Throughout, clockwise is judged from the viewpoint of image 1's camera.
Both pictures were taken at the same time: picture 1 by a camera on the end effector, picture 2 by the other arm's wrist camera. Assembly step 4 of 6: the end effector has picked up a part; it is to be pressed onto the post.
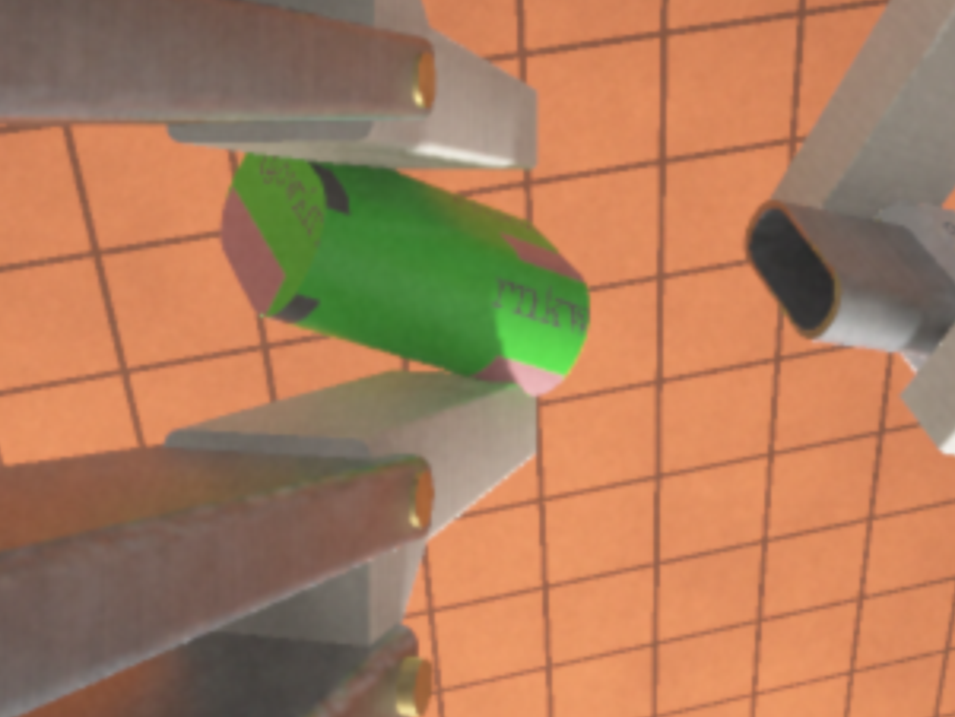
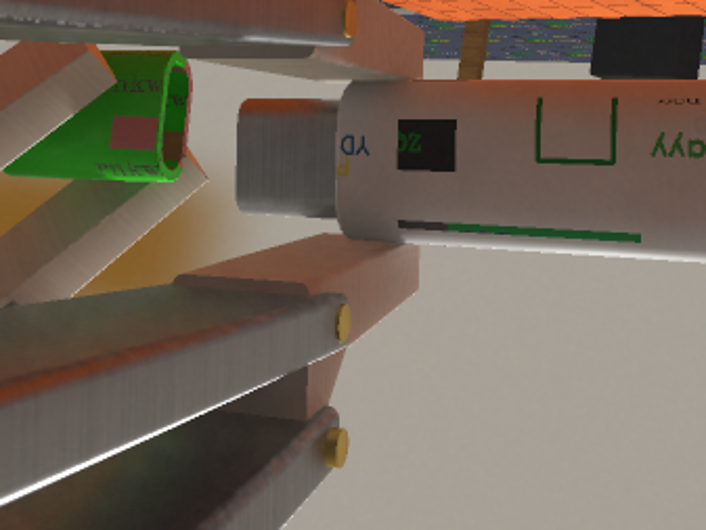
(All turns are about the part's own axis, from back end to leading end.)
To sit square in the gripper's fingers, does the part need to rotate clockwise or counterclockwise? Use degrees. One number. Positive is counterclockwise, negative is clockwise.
26.6
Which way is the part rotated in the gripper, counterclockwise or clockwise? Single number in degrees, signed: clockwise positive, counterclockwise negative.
26.6
